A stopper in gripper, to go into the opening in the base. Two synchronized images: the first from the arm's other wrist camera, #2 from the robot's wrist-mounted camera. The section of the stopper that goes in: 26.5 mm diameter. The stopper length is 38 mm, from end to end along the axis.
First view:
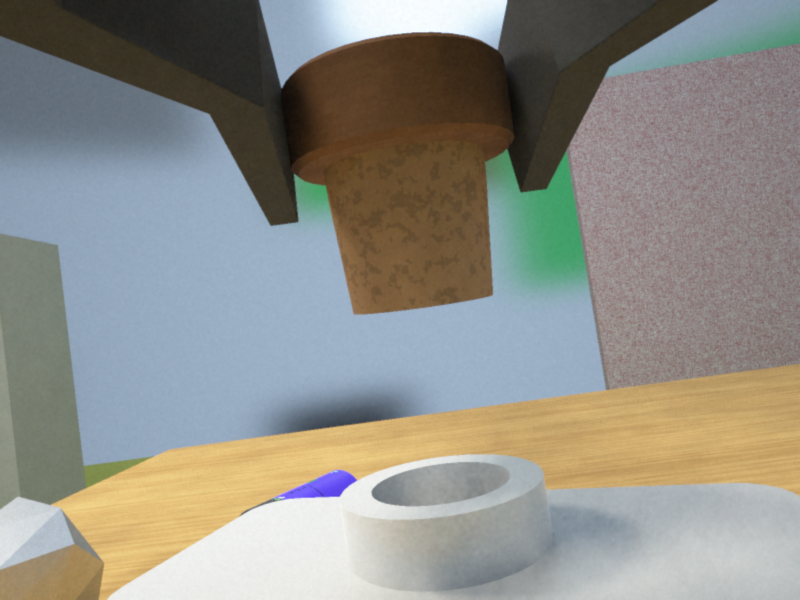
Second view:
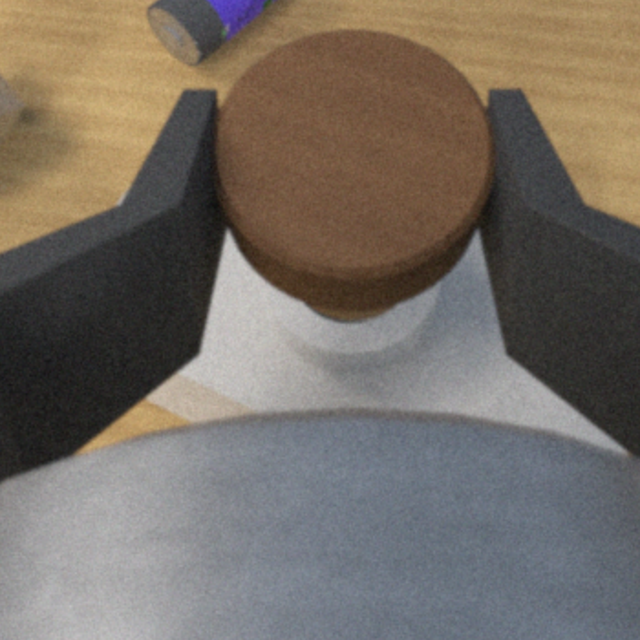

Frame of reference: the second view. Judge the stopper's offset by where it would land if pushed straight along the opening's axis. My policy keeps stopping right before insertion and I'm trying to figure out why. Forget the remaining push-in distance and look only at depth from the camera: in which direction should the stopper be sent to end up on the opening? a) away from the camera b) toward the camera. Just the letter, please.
a

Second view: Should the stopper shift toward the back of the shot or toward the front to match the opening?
Toward the back

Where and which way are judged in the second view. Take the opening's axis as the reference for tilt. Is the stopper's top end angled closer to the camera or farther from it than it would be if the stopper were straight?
It's angled closer to the camera.
